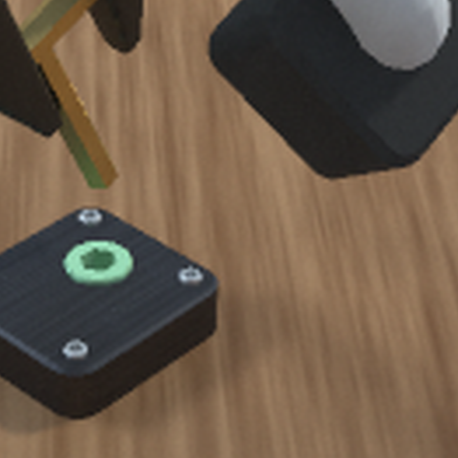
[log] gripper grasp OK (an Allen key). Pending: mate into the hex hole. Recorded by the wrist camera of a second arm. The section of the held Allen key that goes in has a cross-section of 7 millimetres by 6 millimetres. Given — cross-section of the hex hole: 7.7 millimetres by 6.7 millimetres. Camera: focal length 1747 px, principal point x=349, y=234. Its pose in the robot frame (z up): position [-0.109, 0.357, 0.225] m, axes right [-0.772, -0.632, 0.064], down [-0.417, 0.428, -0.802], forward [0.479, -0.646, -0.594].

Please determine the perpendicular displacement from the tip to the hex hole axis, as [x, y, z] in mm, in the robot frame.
[-6.7, 8.0, 0.0]
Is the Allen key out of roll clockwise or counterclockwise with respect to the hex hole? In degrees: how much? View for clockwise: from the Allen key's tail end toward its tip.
Can't tell exactly from this view: probably between 8.0° clockwise and 30.0° counterclockwise. A closer look or another angle would help.
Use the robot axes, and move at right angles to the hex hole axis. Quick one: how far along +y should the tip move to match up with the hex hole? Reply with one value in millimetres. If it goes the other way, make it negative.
8.0
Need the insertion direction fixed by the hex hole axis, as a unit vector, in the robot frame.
[0.00, 0.00, -1.00]
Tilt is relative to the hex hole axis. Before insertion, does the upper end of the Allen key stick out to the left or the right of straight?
left
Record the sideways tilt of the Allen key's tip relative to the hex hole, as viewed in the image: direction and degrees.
Right, 16.8°
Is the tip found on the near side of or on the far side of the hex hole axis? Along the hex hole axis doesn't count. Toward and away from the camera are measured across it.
far side
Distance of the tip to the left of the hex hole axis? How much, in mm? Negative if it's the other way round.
-1.2
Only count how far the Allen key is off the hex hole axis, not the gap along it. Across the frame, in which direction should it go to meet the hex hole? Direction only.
left
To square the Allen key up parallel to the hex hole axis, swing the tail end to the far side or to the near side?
far side
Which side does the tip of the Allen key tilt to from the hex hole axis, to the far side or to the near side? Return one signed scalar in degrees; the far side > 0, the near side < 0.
18.2
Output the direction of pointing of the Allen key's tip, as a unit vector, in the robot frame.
[0.02, -0.42, -0.91]
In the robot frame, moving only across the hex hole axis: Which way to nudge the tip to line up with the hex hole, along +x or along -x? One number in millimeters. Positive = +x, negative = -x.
-6.7
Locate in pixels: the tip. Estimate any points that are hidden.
x=102, y=177
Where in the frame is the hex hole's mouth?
x=98, y=259
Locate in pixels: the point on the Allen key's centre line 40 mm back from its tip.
x=34, y=50
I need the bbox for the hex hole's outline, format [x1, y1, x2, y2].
[80, 248, 117, 271]
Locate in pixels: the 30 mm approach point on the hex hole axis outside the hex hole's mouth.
x=95, y=132
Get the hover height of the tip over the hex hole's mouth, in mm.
12.5 mm
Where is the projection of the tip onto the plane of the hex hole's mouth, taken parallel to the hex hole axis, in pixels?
x=103, y=228
